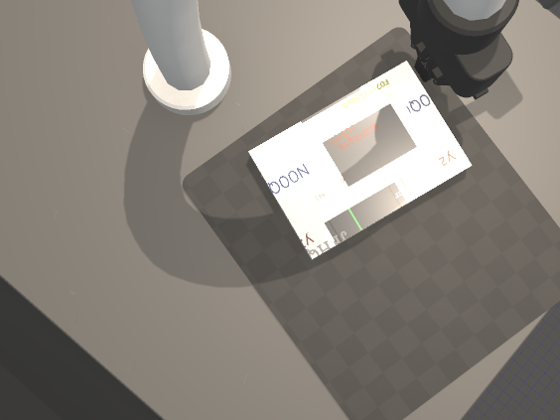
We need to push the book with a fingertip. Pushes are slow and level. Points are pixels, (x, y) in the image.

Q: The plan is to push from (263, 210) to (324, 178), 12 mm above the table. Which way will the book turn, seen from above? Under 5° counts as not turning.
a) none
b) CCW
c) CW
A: a
